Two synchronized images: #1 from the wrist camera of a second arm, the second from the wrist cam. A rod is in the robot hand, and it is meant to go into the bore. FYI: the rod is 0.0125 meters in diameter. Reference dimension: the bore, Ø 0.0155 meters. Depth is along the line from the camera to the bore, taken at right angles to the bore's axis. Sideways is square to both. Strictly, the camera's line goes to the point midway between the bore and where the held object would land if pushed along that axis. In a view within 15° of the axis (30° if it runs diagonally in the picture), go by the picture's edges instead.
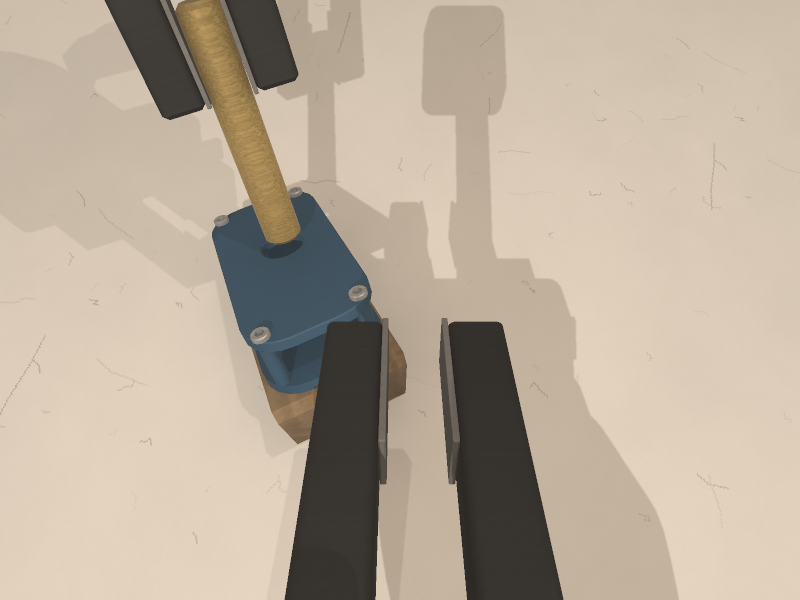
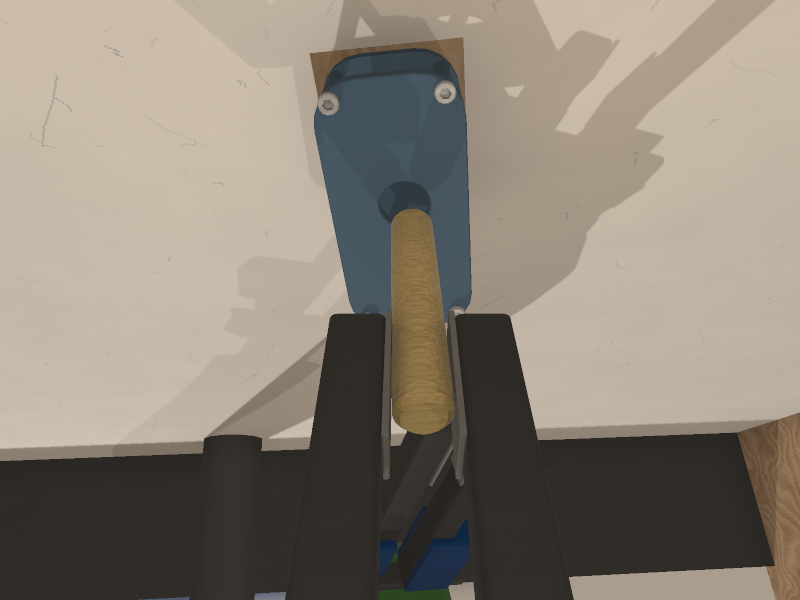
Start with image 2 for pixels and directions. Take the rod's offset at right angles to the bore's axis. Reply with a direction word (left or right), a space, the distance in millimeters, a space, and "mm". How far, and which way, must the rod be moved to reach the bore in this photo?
left 2.0 mm

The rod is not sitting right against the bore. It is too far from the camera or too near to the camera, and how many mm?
Too far from the camera, by 4.0 mm.

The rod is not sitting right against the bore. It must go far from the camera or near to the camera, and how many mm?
Near to the camera, by 4.0 mm.

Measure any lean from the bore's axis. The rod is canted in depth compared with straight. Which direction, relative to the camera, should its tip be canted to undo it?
Toward the camera
